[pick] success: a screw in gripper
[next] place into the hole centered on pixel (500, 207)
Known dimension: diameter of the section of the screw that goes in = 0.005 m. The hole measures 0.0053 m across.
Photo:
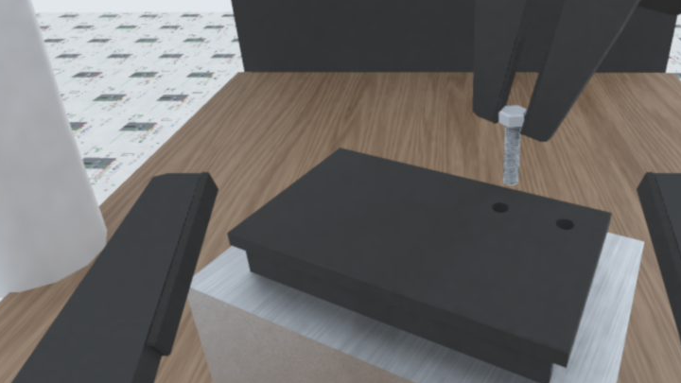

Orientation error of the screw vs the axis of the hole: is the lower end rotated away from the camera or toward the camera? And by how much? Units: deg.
Toward, 1 degree
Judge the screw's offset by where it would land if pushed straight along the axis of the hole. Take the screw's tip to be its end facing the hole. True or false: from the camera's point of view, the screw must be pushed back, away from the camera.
False
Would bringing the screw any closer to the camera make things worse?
No
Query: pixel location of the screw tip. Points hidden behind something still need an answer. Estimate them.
[510, 181]
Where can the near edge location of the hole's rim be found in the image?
[499, 212]
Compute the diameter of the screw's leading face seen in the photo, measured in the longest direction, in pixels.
15 px
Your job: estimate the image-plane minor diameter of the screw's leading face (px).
8 px
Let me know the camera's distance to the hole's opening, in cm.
16.1 cm
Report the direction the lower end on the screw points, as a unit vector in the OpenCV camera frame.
[0.03, 0.89, 0.45]
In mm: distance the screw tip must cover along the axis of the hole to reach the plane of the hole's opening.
0.7 mm
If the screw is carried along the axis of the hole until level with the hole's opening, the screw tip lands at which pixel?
[510, 183]
